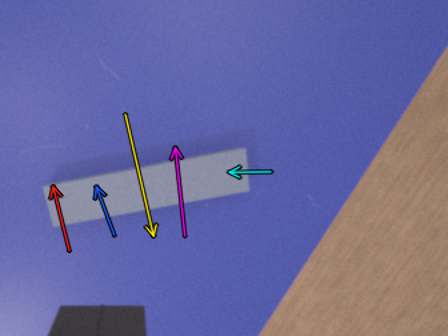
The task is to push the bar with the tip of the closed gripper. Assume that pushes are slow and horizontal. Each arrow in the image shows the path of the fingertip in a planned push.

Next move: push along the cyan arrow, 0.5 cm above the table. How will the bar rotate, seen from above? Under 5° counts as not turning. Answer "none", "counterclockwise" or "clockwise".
none
